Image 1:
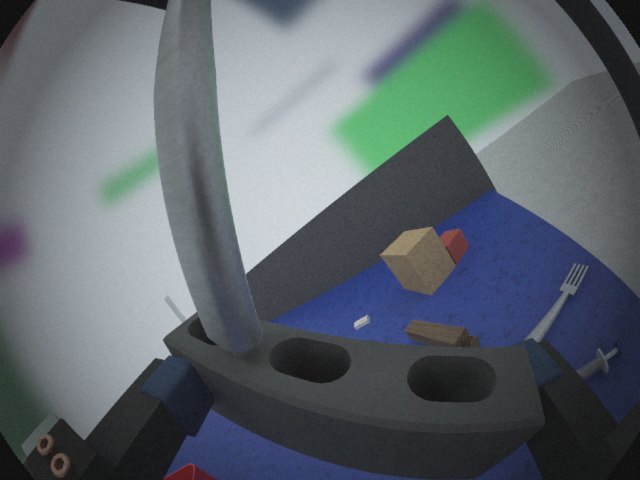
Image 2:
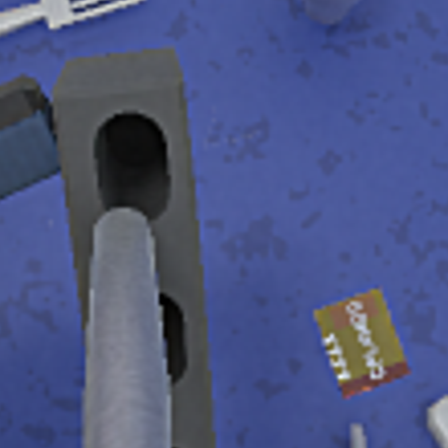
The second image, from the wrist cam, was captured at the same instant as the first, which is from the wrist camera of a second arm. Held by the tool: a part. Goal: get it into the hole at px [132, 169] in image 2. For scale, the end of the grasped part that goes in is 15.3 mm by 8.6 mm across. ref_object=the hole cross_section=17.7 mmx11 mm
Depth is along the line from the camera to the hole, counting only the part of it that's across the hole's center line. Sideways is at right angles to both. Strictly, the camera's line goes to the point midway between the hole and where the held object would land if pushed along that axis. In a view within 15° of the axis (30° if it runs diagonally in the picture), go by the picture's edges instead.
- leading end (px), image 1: [238, 346]
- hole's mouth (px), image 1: [213, 328]
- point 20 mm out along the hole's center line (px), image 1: [187, 261]
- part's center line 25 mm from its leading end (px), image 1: [204, 244]
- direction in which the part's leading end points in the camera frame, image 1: [0.11, 0.95, 0.30]
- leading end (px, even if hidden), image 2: [122, 247]
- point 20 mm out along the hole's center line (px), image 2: [131, 208]
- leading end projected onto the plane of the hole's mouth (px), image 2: [122, 246]
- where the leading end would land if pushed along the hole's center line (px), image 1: [238, 347]

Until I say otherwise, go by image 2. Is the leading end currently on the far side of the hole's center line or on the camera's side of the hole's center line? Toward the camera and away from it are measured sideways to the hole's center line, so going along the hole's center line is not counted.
far side

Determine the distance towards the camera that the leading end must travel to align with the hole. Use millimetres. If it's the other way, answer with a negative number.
+12.4

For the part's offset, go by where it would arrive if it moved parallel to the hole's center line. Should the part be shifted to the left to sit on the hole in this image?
No

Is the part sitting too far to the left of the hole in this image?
Yes

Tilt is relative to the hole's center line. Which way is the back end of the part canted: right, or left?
It's canted right.

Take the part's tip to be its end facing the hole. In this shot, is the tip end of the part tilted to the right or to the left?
It's tilted to the left.

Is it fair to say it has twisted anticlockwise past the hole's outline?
No

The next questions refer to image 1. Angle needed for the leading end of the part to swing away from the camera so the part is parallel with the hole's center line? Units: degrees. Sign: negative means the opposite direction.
+1

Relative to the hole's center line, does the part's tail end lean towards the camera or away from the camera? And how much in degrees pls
1° away
